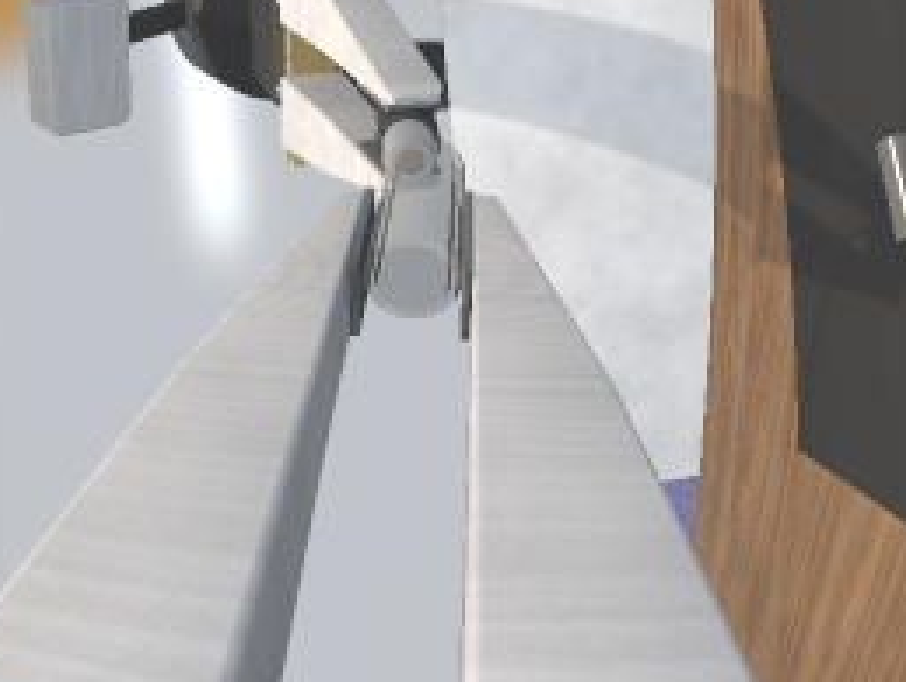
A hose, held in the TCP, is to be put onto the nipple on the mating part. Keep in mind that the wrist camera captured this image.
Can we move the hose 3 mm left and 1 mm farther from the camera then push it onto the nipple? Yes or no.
No. Tilt the hose's tail end 7 degrees right and 7 degrees closer to the camera, pivoting on its leading end. Then make that move, and slide it straight on.
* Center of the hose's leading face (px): (426,172)
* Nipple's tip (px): (410,161)
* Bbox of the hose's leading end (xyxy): [386, 136, 465, 207]
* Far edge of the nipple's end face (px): (413,182)
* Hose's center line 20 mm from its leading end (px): (420,220)
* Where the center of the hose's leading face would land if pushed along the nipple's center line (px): (423,154)
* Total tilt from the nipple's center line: 10 degrees
